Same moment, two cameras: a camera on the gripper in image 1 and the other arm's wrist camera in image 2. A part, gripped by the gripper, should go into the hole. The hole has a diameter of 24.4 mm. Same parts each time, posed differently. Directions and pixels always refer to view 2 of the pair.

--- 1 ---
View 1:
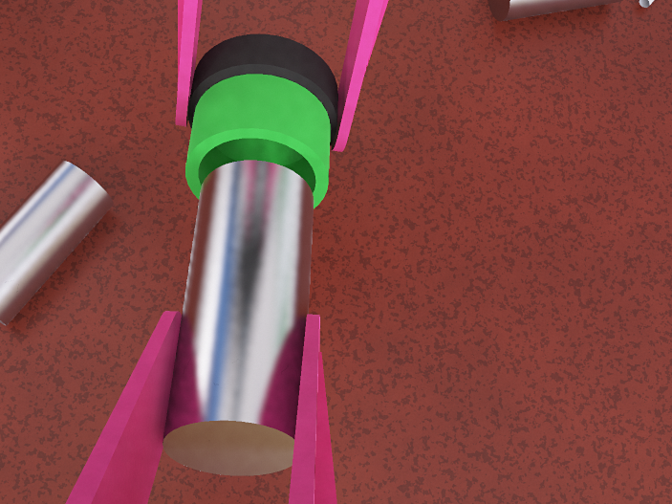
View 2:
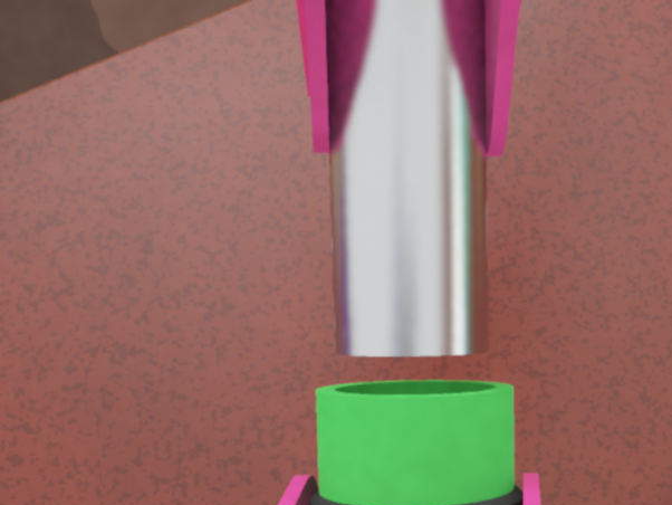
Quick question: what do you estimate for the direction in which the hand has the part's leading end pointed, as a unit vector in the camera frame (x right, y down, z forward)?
[0.01, 0.99, 0.10]

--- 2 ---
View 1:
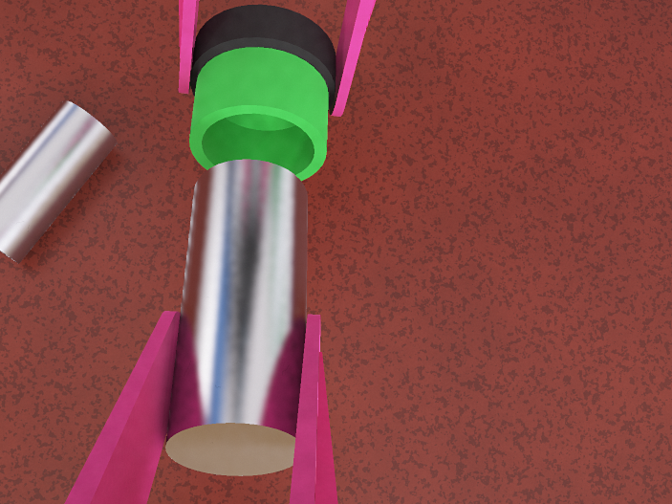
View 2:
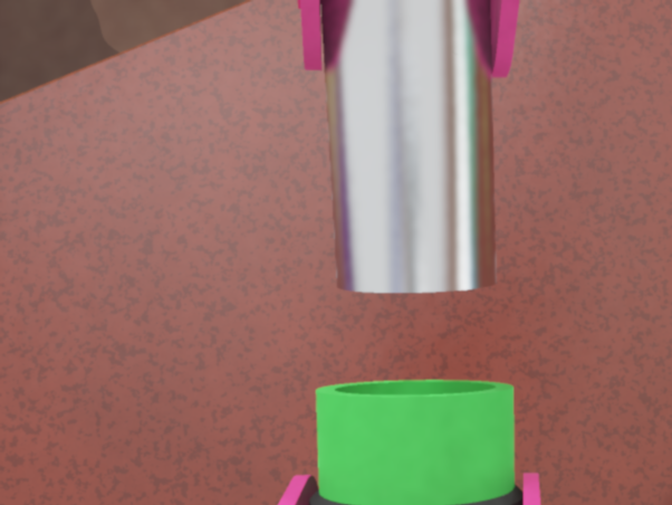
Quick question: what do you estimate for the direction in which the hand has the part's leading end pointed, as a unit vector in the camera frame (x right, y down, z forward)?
[0.01, 0.98, 0.21]

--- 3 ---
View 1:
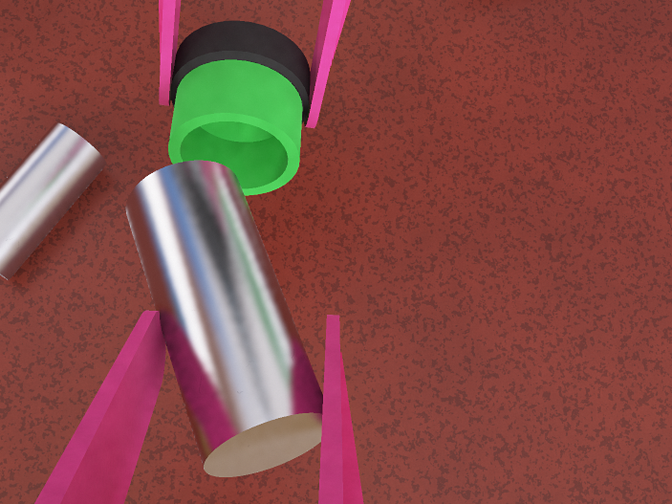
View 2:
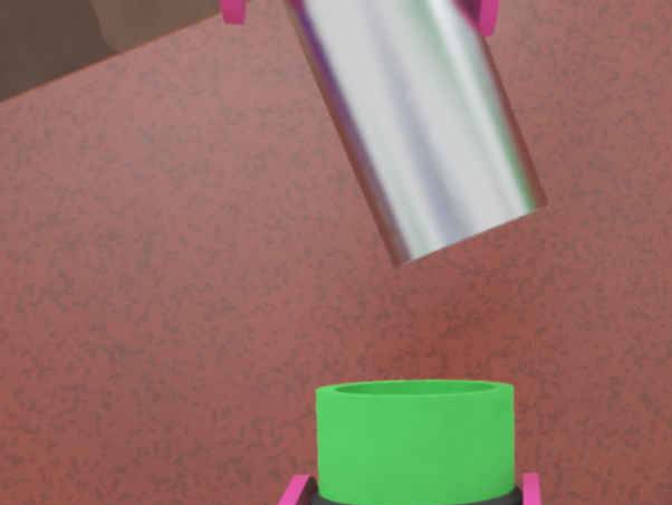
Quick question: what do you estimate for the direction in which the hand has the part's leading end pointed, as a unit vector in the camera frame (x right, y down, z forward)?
[0.37, 0.91, 0.17]

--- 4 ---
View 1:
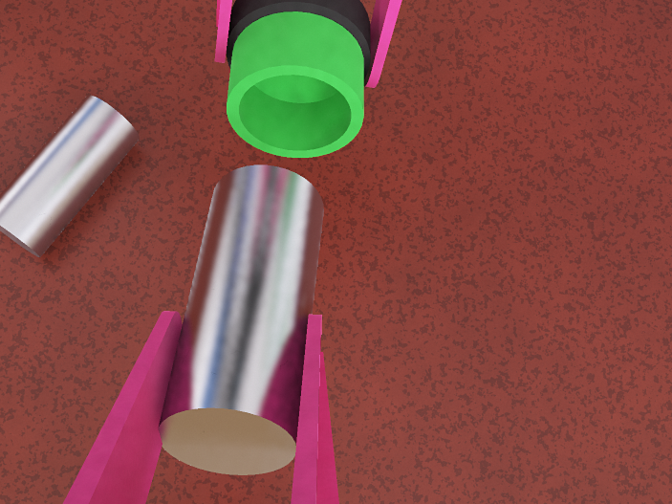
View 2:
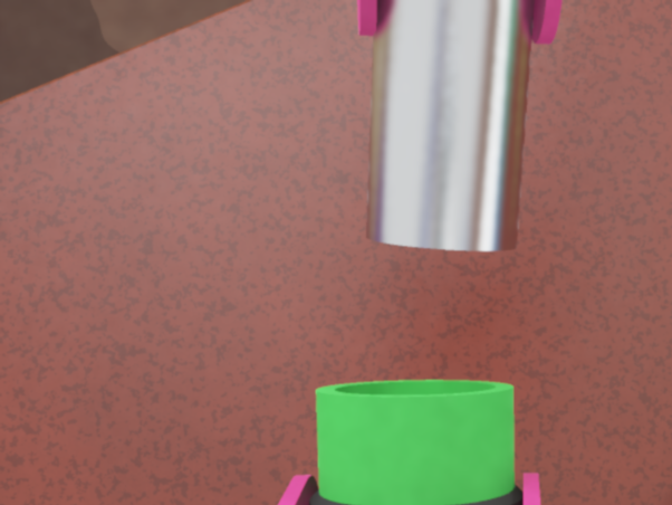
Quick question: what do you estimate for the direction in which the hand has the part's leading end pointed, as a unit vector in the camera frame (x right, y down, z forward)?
[-0.08, 0.97, 0.24]

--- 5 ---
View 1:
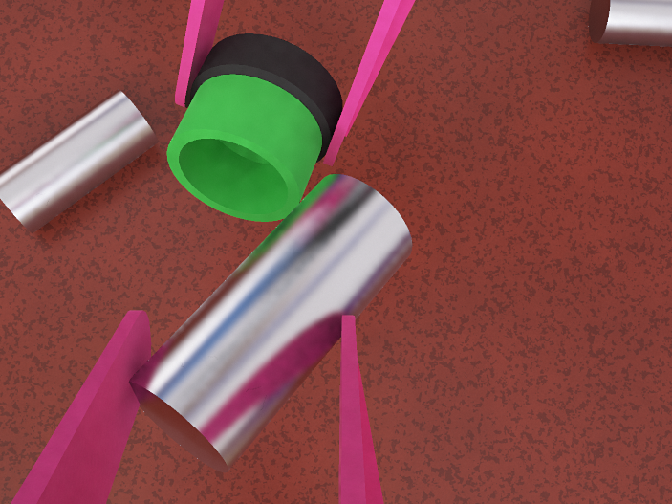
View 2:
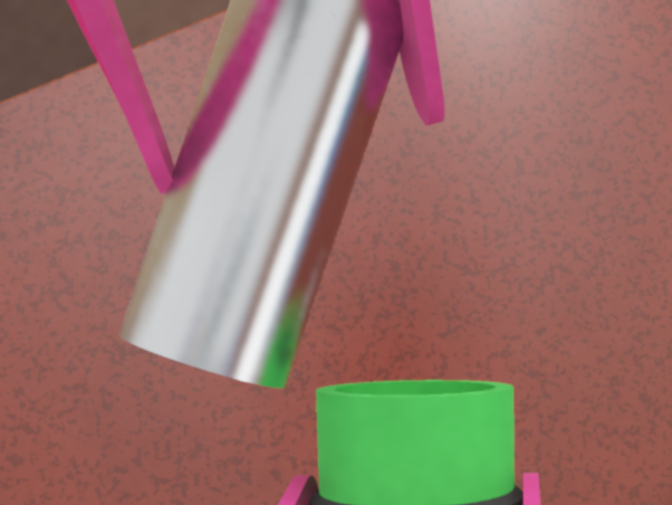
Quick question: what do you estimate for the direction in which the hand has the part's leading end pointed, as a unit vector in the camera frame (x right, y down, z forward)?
[-0.33, 0.94, 0.02]
